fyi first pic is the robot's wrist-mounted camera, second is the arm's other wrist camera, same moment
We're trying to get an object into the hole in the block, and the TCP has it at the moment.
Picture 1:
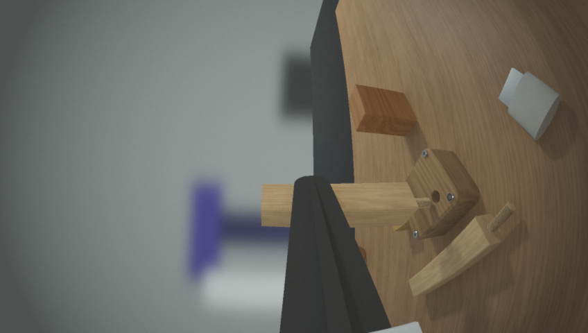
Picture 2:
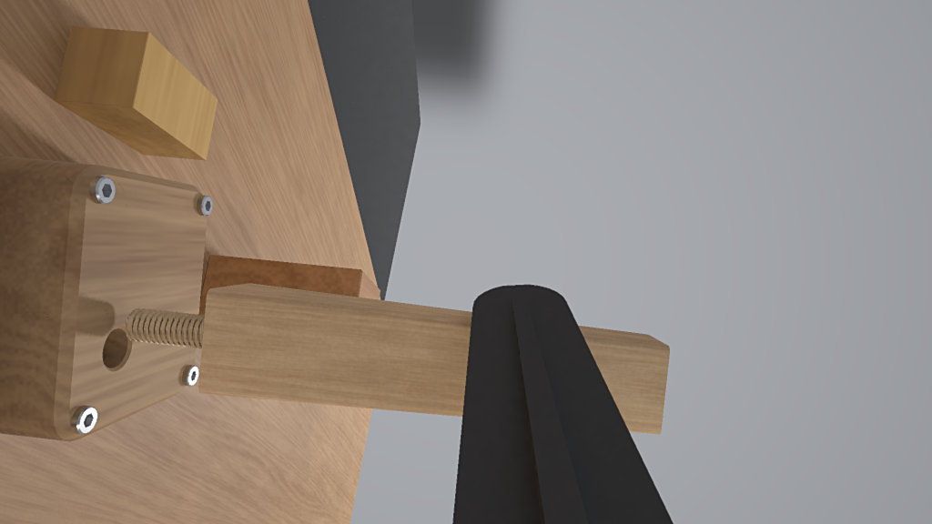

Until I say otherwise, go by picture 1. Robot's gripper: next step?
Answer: Move the object 3.8 mm up in the image and 4.9 mm toward the camera. Then guide it straight in.
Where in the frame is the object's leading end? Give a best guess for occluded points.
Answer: [427, 202]
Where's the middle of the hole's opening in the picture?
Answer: [435, 197]
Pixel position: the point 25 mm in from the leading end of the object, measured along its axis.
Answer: [402, 204]
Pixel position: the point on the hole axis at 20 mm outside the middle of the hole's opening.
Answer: [415, 198]
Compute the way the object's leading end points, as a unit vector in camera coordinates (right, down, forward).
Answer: [0.99, 0.03, 0.11]
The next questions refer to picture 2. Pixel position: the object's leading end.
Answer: [135, 324]
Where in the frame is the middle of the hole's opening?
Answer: [117, 348]
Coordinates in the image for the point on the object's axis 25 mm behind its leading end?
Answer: [239, 335]
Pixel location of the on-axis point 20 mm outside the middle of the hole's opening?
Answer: [200, 357]
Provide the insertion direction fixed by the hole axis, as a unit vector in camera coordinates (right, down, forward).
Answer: [-0.99, -0.10, 0.04]
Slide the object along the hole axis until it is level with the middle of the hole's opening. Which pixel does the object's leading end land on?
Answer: [119, 322]
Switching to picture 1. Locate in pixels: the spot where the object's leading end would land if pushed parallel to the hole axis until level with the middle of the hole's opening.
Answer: [431, 202]
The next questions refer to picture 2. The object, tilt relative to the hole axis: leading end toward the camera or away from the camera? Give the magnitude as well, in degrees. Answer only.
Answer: 0°
